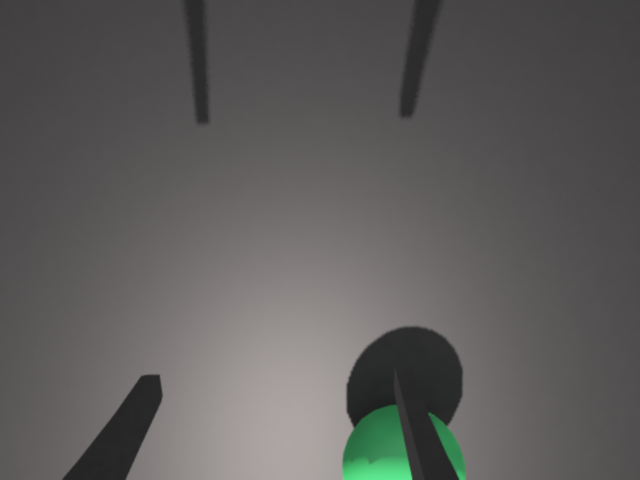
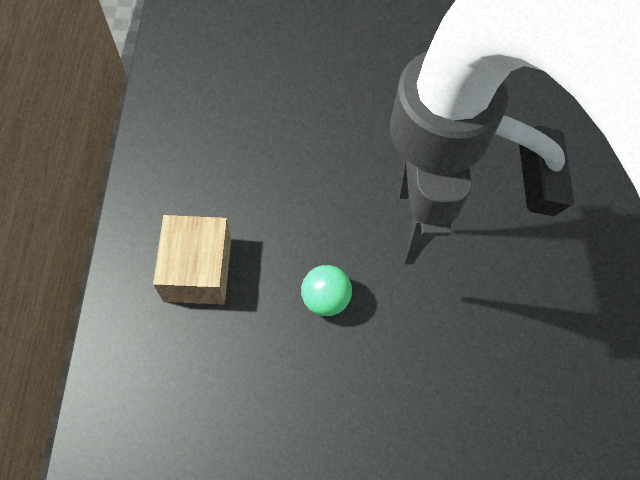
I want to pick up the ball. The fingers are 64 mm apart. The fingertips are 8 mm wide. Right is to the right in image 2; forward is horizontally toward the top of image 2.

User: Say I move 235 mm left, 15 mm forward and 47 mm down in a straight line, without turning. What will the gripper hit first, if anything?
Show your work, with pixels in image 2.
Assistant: Path of the gripper's tip: (405, 229) to (164, 232)
Height above the table: 73 mm to 26 mm
After 173 mm, a finger hits the wooden block at (221, 257).
Answer: The wooden block
